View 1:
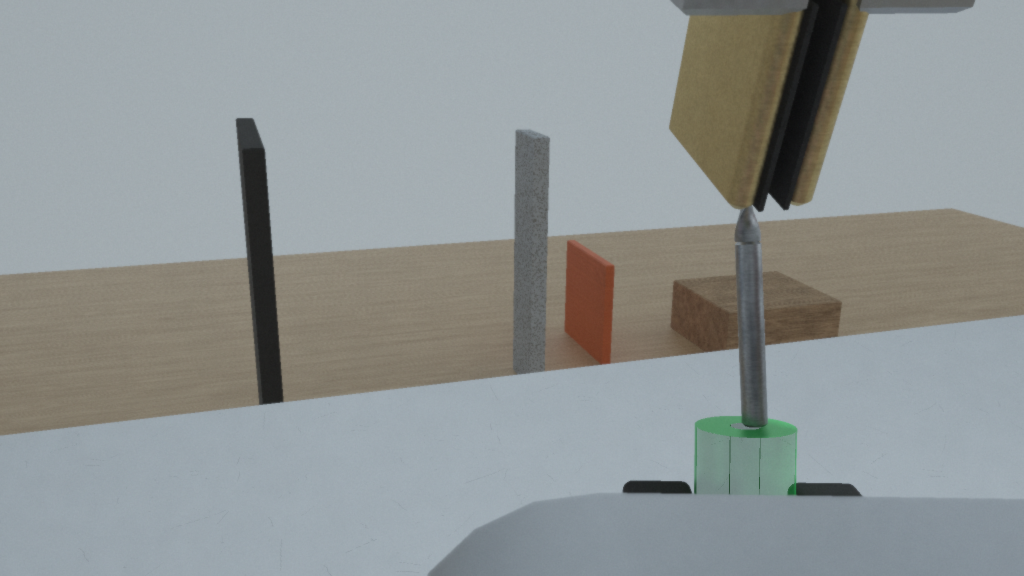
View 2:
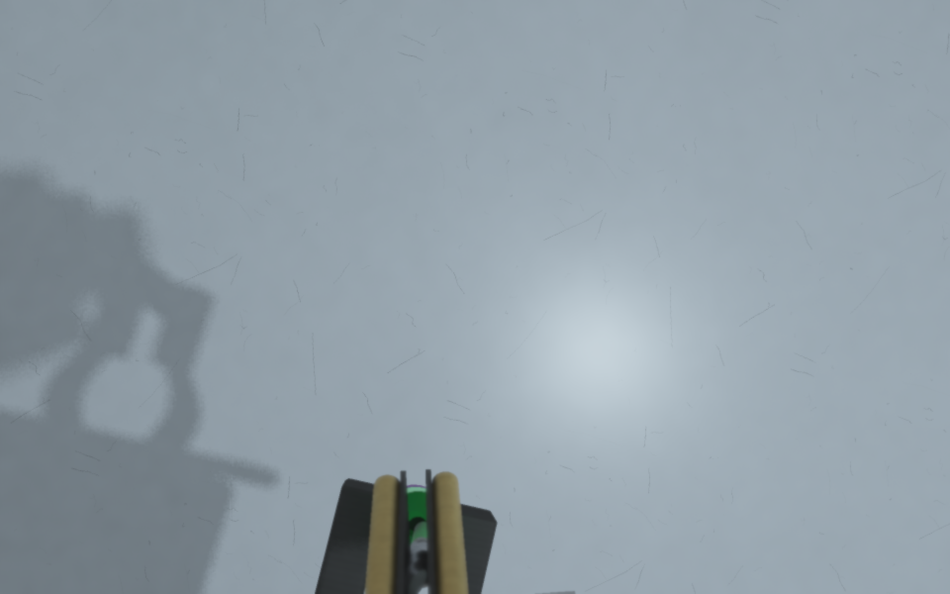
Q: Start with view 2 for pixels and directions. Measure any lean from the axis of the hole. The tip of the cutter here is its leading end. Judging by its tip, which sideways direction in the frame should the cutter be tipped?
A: Left
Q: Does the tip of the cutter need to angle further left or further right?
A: Further left
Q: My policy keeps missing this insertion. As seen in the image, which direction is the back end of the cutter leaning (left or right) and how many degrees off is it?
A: Left, 3 degrees
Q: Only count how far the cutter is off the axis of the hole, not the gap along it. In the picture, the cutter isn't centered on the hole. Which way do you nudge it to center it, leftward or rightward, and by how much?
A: Leftward, 1 mm
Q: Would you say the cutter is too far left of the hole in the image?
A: No
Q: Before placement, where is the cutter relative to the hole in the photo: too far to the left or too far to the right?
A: It's too far to the right.
